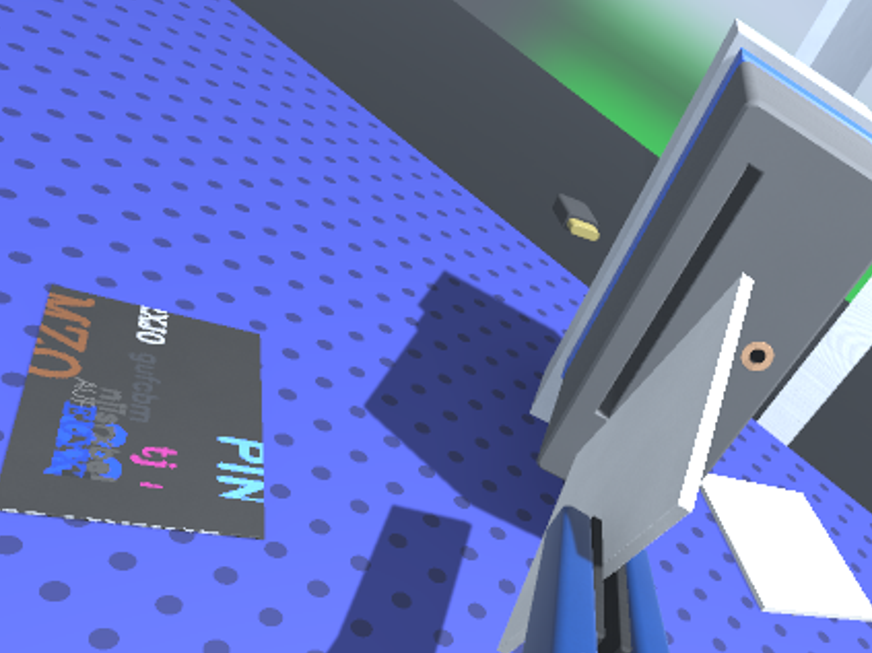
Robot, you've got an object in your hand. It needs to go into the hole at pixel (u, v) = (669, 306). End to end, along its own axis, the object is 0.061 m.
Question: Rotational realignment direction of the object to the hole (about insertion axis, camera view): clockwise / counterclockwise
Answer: counterclockwise
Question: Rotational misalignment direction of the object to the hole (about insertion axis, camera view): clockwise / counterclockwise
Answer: clockwise
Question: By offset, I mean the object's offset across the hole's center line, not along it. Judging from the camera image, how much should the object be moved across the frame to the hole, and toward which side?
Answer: 1.9 mm toward the right
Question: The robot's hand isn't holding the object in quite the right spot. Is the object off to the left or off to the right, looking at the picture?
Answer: It's off to the left.
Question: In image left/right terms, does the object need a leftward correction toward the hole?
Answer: No
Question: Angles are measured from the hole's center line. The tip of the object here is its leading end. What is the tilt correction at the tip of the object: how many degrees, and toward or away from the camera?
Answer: 13° away from the camera
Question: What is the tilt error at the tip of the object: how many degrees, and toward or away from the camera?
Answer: 13° toward the camera
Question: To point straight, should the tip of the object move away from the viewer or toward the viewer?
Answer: away
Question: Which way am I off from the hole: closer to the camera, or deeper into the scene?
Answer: Deeper into the scene.
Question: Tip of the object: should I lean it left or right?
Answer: Left.
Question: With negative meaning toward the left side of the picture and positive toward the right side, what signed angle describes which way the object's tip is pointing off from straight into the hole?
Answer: +8°
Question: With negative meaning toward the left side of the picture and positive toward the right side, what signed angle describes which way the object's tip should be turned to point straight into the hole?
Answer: -8°
